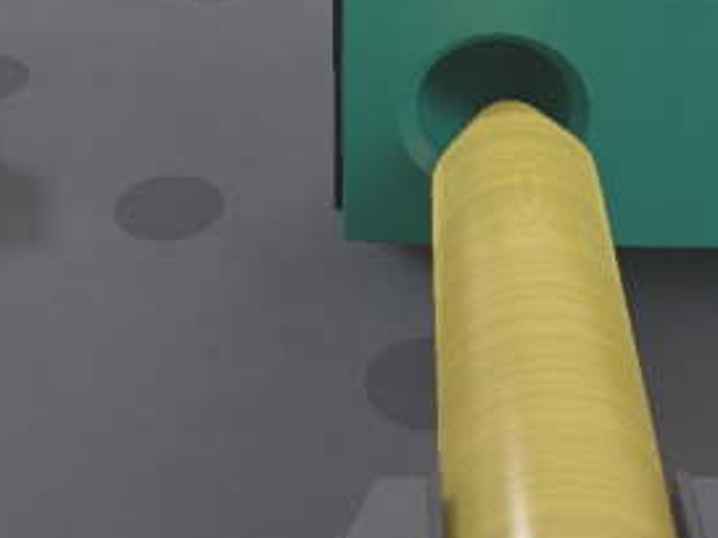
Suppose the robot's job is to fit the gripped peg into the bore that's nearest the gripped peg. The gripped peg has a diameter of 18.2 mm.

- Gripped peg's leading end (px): [508, 132]
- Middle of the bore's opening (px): [493, 116]
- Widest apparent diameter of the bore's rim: 159 px
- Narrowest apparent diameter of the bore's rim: 132 px
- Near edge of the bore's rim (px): [486, 49]
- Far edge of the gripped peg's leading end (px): [511, 163]
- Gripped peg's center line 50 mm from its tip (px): [549, 469]
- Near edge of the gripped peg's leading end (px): [504, 101]
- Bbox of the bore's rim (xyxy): [415, 48, 573, 181]
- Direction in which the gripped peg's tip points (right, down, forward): [0.00, -0.47, 0.88]
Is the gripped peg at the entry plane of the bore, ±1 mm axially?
No
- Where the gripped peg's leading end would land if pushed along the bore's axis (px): [506, 117]
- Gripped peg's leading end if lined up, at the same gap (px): [495, 132]
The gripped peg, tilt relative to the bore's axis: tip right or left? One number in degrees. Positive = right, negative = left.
0.0
